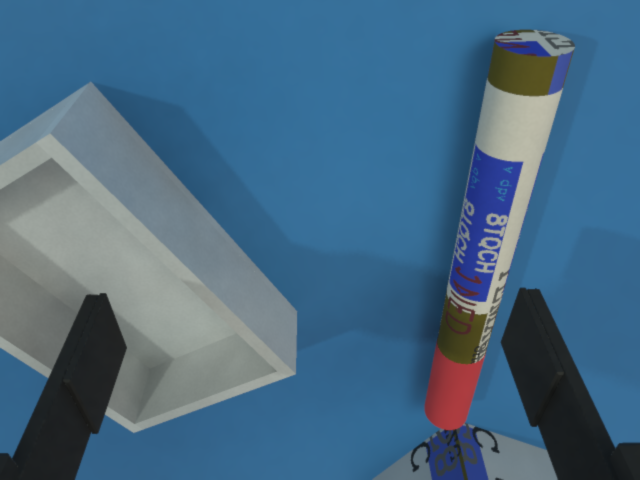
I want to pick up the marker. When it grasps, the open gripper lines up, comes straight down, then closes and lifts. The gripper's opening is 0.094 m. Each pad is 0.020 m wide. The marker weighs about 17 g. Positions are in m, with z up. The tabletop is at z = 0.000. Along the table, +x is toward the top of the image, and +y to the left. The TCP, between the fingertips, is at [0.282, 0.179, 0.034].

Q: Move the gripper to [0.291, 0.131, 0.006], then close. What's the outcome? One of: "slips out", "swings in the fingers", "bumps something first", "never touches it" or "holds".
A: holds

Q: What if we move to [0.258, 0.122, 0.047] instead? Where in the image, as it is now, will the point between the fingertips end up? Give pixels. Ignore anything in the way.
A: [541, 417]

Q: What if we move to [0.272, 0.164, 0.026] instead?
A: [370, 320]

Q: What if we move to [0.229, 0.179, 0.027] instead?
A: [315, 412]

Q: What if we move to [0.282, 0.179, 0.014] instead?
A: [313, 262]
